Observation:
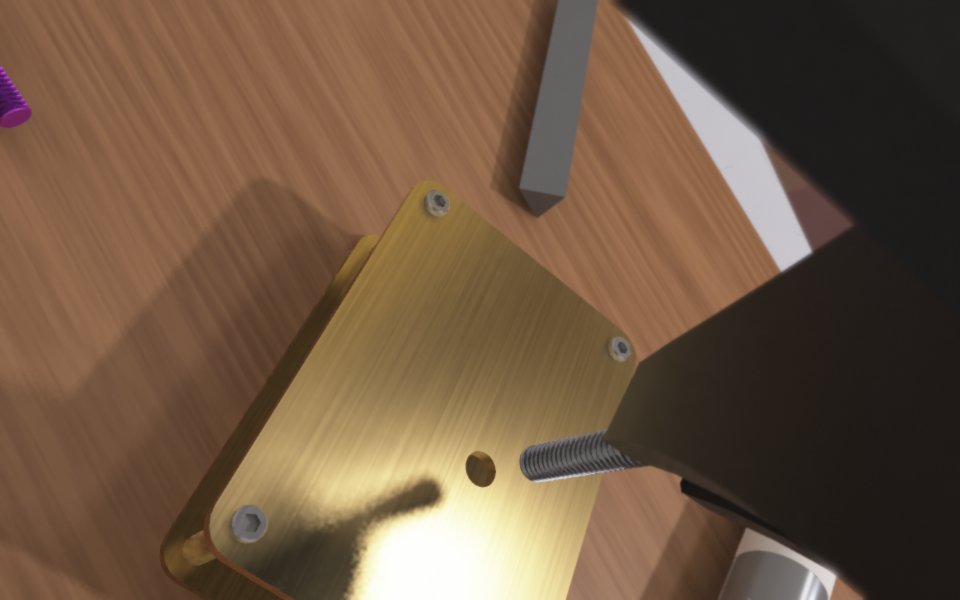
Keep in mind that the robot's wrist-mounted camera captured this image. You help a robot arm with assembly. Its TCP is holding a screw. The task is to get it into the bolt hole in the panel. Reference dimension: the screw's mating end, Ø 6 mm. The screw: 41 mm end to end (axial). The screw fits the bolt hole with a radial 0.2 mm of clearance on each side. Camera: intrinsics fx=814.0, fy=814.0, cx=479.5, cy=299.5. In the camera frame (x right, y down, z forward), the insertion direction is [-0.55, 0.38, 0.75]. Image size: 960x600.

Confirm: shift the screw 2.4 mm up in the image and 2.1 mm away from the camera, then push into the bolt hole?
No. Swing the screw's rear end 6 degrees up in the image and 5 degrees away from the camera, pivoting on its leading end. Then make that move, and slide it straight in.
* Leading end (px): (533,463)
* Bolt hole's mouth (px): (480,469)
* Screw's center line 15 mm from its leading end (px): (592,453)
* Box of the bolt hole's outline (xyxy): [465, 451, 495, 487]
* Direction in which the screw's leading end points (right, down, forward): [-0.51, 0.26, 0.82]
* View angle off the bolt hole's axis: 36 degrees
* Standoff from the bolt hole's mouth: 16.9 mm
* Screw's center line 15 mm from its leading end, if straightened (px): (595,440)
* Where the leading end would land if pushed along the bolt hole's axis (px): (476,485)
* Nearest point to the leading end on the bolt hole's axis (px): (537,446)
